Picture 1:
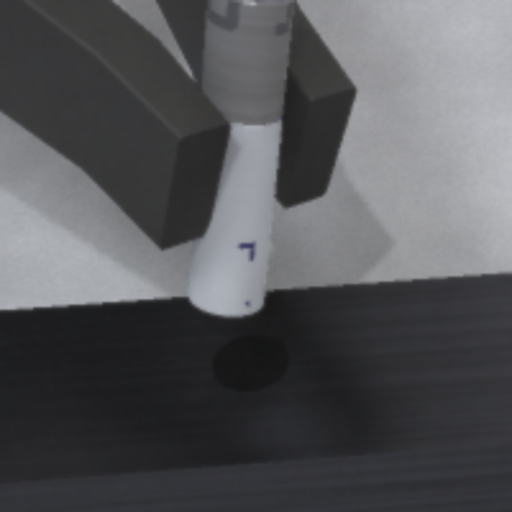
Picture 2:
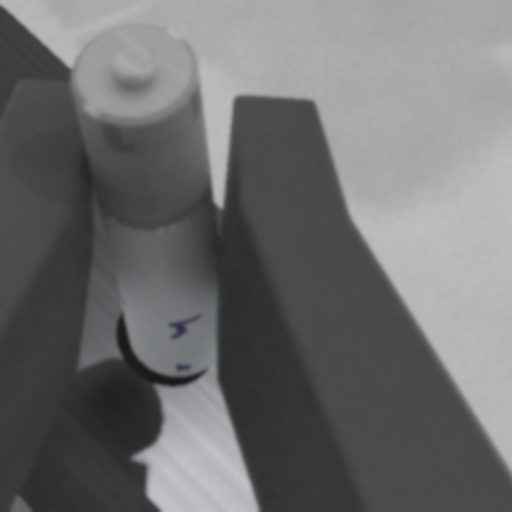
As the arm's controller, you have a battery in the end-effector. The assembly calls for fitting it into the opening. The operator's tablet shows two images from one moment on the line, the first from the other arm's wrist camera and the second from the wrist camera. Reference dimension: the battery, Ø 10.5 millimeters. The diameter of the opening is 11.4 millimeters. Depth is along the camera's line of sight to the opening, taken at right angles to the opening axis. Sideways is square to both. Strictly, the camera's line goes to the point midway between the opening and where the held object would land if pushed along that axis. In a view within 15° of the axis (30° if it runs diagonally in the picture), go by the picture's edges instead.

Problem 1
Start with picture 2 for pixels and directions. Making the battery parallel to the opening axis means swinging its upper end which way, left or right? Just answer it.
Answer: right
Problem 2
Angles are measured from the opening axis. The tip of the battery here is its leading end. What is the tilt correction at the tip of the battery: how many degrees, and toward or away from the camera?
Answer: 12° toward the camera
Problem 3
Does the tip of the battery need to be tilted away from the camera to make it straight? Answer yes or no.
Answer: no
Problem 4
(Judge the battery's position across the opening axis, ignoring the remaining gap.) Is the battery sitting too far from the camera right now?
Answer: No
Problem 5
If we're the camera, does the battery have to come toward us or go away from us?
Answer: away from us
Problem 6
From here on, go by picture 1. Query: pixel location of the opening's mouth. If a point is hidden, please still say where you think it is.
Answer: (251, 362)
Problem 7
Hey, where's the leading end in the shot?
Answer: (226, 300)
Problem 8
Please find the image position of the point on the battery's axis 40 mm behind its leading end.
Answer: (249, 19)
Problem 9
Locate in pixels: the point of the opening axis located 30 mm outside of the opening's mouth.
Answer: (207, 203)
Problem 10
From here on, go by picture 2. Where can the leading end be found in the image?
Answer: (179, 331)
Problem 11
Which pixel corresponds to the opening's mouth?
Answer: (164, 340)
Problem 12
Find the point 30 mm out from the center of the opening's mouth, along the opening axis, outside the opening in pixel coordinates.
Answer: (252, 186)
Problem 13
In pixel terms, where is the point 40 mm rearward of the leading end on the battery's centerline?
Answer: (139, 100)
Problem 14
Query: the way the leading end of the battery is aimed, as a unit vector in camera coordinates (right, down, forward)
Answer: [0.14, 0.64, 0.75]
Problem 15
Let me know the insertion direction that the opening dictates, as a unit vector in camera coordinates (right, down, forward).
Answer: [-0.23, 0.65, 0.72]
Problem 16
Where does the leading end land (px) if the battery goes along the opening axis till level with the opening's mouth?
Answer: (155, 372)
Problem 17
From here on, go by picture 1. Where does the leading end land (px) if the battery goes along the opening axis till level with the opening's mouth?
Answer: (238, 344)
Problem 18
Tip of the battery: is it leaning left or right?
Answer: Left.
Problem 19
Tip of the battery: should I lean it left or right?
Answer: Right.
